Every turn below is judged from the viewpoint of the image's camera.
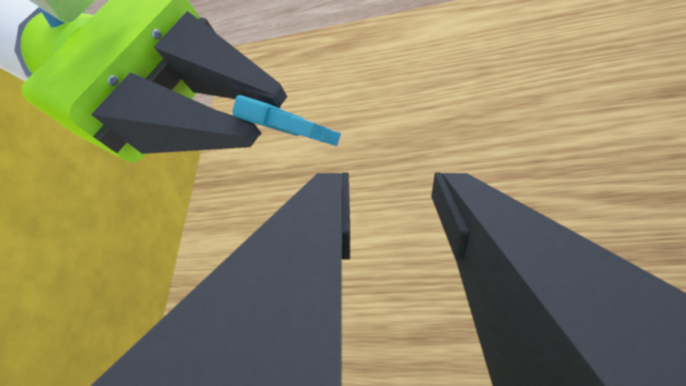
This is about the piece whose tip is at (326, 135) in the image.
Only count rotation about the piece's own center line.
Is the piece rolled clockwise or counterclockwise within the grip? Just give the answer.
Counterclockwise
